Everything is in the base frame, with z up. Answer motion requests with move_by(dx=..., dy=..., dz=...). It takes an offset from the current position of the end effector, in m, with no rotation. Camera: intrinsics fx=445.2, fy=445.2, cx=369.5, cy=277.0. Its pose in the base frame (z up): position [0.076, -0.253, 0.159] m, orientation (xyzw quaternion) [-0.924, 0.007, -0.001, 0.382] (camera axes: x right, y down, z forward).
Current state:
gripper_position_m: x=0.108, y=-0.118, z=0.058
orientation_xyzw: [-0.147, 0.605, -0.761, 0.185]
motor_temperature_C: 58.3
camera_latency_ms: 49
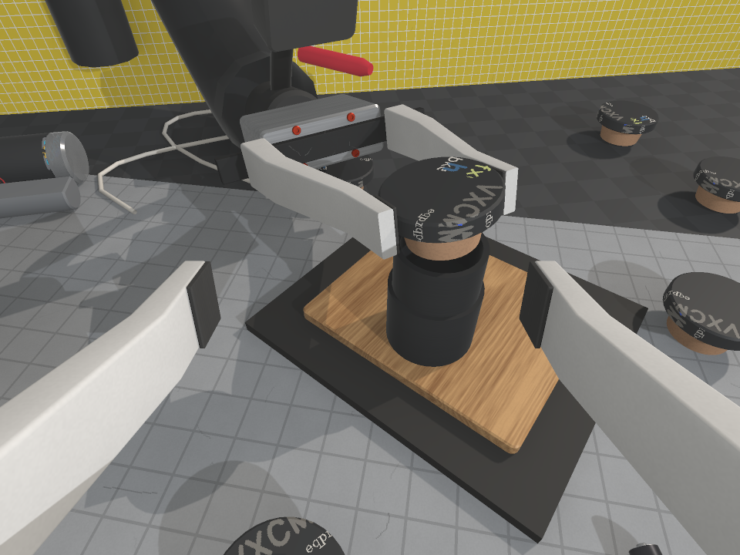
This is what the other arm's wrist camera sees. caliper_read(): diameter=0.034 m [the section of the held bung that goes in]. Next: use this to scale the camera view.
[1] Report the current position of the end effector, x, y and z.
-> x=0.108, y=-0.118, z=0.058
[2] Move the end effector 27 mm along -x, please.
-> move_by(dx=-0.027, dy=0.000, dz=0.000)
